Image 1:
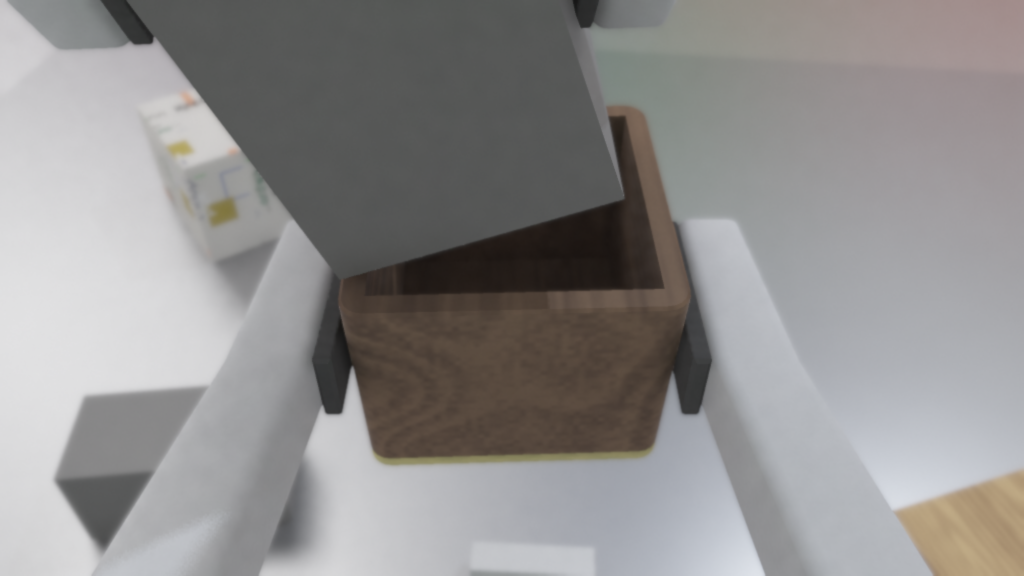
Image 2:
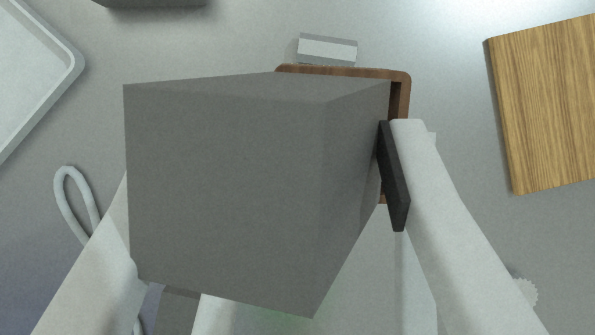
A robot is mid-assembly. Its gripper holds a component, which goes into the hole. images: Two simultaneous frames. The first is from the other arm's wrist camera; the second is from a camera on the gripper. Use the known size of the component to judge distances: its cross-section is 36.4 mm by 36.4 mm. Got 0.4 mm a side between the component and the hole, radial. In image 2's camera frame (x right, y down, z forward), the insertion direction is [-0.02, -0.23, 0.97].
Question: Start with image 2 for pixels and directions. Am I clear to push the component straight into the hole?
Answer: No. Tilt the component's back end 20 degrees to the right, pivoting on its tip. Shift the component 4.5 mm to the right and 1.8 mm toward the bottom of the picture. Then guide it straight in.

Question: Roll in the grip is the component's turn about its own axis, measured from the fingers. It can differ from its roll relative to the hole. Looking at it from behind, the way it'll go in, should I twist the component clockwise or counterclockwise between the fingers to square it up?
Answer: counterclockwise

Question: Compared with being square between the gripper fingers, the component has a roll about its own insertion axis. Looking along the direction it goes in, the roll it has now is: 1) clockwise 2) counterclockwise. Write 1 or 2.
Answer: 1
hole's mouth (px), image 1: (510, 195)
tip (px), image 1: (475, 148)
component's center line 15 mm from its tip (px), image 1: (430, 56)
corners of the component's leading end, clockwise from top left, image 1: (365, 109), (591, 33), (625, 200), (341, 281)
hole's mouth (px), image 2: (338, 137)
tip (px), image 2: (326, 135)
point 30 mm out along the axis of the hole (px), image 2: (350, 156)
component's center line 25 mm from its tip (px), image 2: (300, 150)
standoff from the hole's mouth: 7.0 mm
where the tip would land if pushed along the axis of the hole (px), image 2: (324, 131)
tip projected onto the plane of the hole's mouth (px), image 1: (477, 188)
